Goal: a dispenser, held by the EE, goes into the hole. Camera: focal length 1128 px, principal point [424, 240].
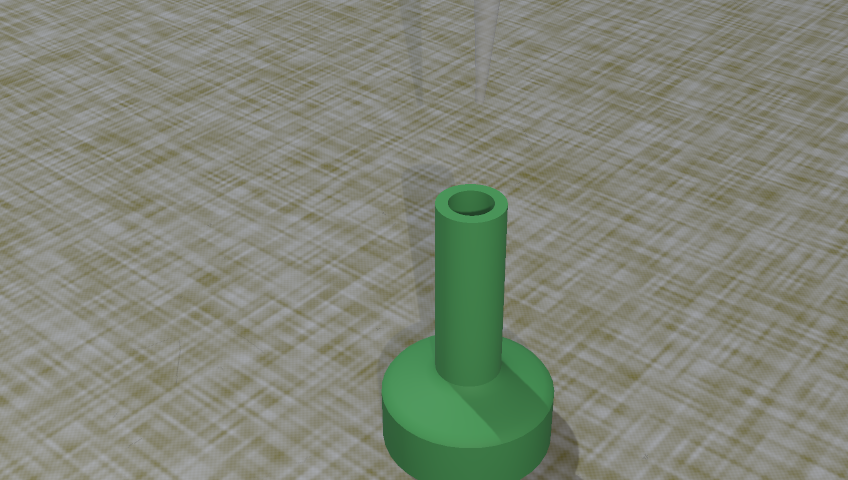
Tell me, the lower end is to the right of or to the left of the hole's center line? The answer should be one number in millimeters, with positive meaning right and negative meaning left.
1.4
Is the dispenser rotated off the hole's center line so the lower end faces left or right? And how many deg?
left, 3°
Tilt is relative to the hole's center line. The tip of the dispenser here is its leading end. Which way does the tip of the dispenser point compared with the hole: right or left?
Left
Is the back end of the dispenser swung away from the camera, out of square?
Yes
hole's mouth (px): [471, 202]
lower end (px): [479, 101]
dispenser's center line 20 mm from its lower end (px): [485, 18]
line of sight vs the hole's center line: 58°
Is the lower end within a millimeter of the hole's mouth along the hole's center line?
no
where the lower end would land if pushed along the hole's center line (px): [477, 201]
